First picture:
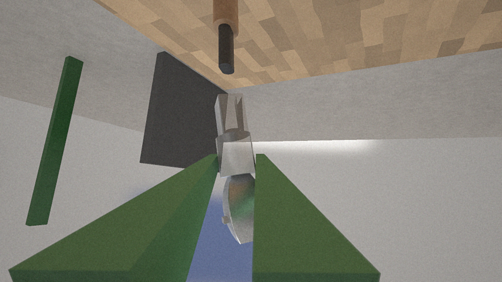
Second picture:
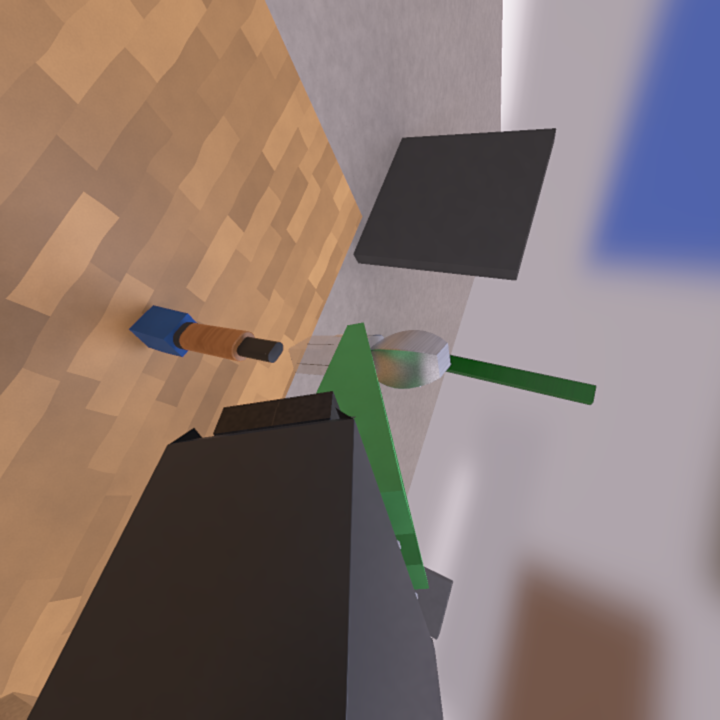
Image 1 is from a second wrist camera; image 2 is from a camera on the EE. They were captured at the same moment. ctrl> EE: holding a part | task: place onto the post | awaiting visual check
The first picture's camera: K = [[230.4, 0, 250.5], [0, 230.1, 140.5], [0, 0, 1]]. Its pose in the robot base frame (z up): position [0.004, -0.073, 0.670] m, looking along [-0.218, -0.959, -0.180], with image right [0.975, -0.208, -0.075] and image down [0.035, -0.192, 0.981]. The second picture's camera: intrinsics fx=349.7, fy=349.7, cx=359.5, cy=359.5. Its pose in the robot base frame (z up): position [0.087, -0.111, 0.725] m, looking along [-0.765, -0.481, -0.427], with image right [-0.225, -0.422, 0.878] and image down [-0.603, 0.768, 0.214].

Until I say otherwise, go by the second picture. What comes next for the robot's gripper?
Swing the part's back end 6 deg down in the image and 4 deg away from the camera, pivoting on its leading end. Twist it 27 deg counterclockwise, as seen from its back end. Shift the part 1.8 mm down in the image and 1.3 mm towards the camera. Then slide it straight on.
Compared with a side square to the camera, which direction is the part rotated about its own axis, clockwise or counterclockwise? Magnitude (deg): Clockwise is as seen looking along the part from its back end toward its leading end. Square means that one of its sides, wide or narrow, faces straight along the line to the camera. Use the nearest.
25 deg counterclockwise
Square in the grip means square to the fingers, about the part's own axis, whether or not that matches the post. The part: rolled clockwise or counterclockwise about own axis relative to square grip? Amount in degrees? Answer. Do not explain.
16 deg clockwise
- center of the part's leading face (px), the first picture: (228, 100)
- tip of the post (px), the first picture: (226, 69)
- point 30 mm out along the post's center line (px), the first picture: (227, 123)
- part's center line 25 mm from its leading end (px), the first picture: (234, 146)
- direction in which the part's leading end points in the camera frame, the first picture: [-0.15, -0.97, 0.18]
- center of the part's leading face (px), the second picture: (303, 353)
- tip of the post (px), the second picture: (276, 352)
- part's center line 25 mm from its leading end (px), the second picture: (345, 355)
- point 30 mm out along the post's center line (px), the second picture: (323, 361)
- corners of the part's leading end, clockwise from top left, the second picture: (287, 348), (312, 334), (318, 358), (294, 373)
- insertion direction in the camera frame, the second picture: [-0.85, -0.15, 0.51]
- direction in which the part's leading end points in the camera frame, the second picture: [-0.83, -0.04, 0.56]
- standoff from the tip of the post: 16.8 mm
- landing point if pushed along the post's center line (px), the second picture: (278, 349)
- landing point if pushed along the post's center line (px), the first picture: (227, 71)
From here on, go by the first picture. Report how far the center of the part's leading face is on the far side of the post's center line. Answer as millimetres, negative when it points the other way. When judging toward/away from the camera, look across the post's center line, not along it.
2.1
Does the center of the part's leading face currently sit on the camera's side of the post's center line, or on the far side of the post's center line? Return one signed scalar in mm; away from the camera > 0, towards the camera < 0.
2.1
